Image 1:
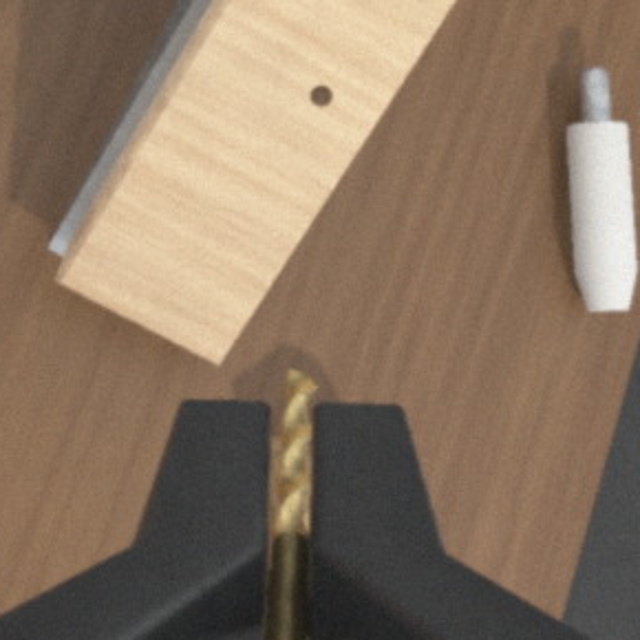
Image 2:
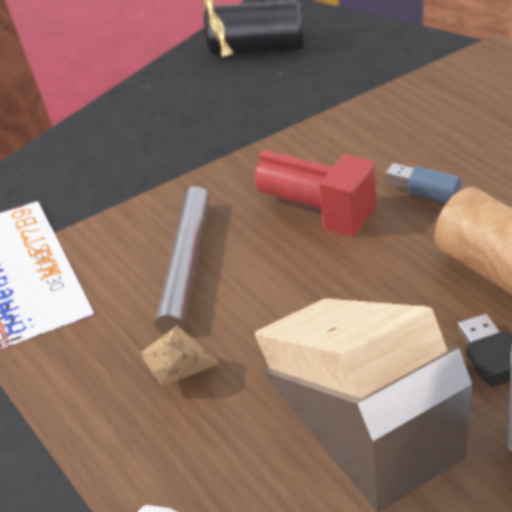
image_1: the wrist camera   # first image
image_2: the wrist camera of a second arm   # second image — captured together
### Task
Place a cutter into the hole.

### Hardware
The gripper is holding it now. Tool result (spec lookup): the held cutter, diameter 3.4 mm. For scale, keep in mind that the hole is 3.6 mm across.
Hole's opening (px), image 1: (321, 96)
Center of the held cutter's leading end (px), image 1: (300, 379)
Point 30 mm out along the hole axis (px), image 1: (322, 174)
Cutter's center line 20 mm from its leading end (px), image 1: (294, 492)
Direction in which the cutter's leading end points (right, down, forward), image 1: [0.04, -0.30, 0.95]
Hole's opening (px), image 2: (331, 329)
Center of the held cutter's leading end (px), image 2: (227, 54)
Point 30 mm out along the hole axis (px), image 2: (294, 238)
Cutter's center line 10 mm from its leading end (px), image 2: (213, 18)
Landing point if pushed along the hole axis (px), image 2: (337, 326)
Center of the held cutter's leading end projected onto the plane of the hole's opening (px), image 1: (304, 92)

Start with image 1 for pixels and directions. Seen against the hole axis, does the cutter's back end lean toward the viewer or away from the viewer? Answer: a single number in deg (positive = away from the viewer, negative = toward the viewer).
-1

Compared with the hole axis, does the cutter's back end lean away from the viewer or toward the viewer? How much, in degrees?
1° toward

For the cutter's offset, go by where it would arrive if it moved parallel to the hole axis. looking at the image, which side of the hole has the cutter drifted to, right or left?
left

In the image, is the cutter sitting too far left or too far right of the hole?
Left

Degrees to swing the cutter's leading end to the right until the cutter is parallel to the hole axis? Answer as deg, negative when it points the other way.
-1

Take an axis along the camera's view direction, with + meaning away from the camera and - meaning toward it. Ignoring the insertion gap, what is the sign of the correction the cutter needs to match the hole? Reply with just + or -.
+

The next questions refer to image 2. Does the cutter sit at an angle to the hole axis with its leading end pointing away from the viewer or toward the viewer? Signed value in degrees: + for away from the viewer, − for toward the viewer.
0
